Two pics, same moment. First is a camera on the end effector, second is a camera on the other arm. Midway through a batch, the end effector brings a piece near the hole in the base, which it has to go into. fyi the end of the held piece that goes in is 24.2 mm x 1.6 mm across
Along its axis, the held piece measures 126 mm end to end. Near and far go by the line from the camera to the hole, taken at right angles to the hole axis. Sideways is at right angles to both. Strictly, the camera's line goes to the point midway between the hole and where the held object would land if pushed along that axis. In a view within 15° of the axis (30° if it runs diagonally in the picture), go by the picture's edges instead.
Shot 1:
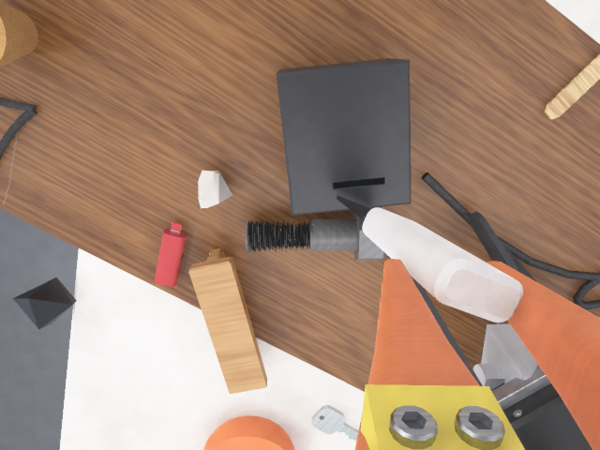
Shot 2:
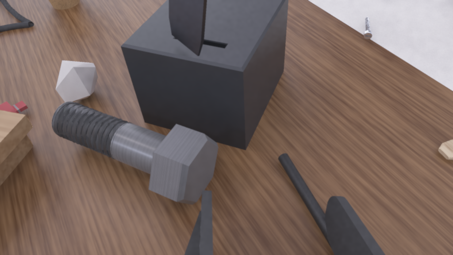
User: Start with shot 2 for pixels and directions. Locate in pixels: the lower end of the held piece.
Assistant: (185, 44)
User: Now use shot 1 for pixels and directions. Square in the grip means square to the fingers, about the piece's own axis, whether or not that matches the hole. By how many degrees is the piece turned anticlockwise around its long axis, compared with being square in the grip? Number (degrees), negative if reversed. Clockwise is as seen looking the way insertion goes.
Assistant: -21
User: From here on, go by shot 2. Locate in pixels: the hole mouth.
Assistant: (200, 41)
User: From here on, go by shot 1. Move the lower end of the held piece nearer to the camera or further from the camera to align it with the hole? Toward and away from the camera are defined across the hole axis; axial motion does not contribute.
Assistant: nearer
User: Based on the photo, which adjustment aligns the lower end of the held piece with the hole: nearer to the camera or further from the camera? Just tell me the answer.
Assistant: nearer
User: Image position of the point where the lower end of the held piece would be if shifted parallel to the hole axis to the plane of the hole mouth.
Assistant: (354, 201)
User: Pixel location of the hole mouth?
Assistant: (358, 183)
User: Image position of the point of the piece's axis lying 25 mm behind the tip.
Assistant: (368, 212)
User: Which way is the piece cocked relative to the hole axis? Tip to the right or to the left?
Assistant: left
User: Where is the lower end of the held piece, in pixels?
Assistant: (355, 203)
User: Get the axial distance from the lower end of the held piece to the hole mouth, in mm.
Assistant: 3.2
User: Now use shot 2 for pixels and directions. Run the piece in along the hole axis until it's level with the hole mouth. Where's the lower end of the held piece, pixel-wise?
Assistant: (186, 51)
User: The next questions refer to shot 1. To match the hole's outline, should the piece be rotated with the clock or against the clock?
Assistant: against
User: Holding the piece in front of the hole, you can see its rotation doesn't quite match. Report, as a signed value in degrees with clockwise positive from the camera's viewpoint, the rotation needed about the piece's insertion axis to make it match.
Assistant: -29 degrees
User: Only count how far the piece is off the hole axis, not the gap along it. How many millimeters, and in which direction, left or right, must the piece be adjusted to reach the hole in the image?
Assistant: 5.6 mm, right
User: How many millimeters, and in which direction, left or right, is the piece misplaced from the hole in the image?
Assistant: 5.6 mm, left
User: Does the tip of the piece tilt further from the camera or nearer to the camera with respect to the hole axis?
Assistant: further
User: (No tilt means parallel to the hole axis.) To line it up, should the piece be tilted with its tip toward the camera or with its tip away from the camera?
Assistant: Tilt it 4° with its tip toward the camera.
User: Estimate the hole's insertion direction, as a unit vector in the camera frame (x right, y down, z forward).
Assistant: [-0.02, -0.37, 0.93]
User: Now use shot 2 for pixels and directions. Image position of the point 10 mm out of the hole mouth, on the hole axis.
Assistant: (197, 21)
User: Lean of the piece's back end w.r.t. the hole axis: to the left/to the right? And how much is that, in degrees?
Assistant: 10° right
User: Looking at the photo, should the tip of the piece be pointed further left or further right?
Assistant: It should be pointed further right.
